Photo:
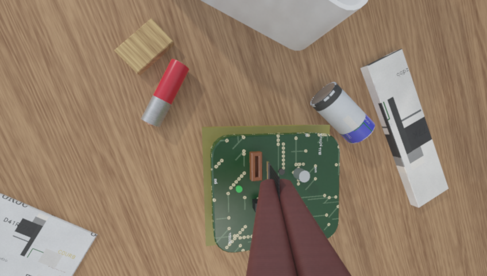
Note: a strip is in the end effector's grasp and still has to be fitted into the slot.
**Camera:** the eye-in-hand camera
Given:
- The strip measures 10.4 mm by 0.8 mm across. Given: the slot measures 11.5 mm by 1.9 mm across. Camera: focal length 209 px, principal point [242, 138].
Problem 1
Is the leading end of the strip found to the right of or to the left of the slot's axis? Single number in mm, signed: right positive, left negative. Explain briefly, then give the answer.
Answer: Tip at [267, 171], slot at [257, 166]
Gap along the axis ≈ 12.8 mm
Pushed straight in, it lands at [260, 166]
Its miss has a component of 3.4 px right
Scale that way ≈ 1.77 px/mm
Offset = 3.4 / 1.77 = 1.9 mm
Answer: 1.9
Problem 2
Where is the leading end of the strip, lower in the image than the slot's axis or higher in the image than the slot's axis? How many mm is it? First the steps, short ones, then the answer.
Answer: Tip at [267, 171], slot at [257, 166]
Gap along the axis ≈ 12.8 mm
Pushed straight in, it lands at [260, 166]
Its miss has a component of 0.2 px toward the top of the picture
Scale that way ≈ 1.81 px/mm
Offset = 0.2 / 1.81 = 0.1 mm
Answer: Higher, 0.1 mm
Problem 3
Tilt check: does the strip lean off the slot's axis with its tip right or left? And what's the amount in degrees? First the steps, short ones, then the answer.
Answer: Tip at [267, 171]
30 mm back along its center line: [278, 192]
If it were straight, that would be at [294, 191]
The difference has a component of 14.8 px left
At about 2.73 px/mm, that's 14.8 / 2.73 = 5.4 mm
Its back end leans asin(5.4 / 30) = 10° that way, so its tip points right
Answer: Right, 10°
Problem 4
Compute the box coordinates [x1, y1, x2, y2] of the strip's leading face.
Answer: [266, 161, 268, 182]
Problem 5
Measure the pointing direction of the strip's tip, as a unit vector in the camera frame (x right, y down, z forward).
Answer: [-0.01, -0.07, 1.00]
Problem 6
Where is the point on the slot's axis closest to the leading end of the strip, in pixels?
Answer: [263, 172]
